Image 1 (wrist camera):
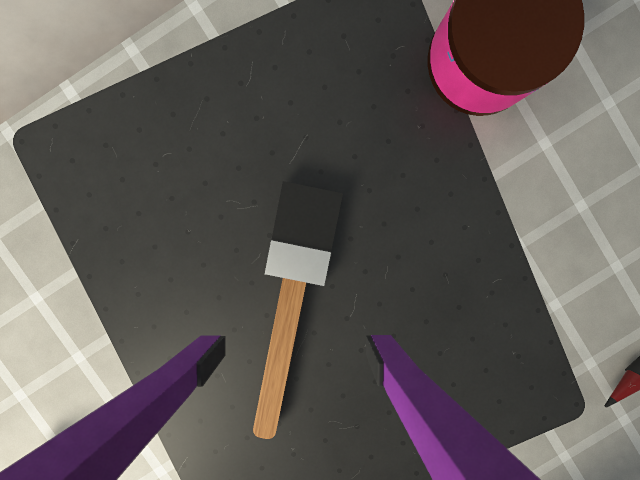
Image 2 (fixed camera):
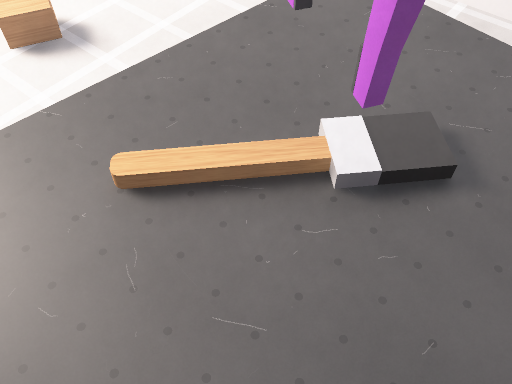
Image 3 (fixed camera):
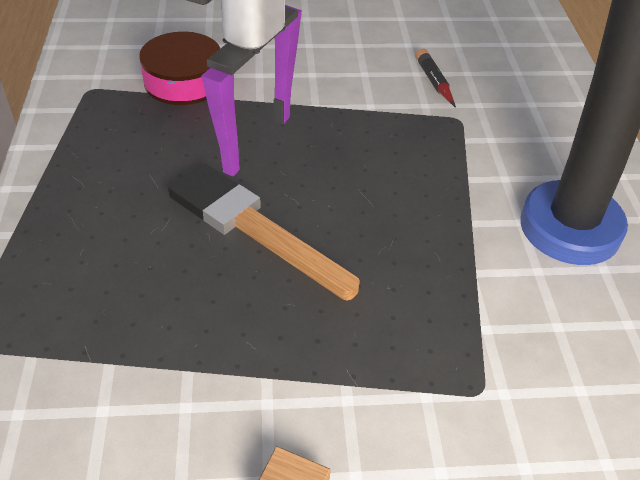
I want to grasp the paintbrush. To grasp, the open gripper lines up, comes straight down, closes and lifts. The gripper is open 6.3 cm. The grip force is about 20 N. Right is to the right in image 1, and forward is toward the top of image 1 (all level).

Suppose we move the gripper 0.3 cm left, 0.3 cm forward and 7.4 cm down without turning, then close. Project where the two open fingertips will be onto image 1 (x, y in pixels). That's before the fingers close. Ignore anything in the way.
[258, 295] and [343, 295]

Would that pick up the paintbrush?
No
